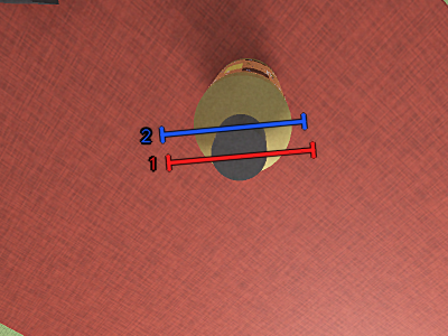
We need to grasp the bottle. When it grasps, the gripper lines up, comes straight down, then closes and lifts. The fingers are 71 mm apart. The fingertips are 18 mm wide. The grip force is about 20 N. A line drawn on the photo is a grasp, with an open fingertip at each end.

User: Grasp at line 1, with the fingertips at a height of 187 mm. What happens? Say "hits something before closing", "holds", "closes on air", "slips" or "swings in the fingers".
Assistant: closes on air
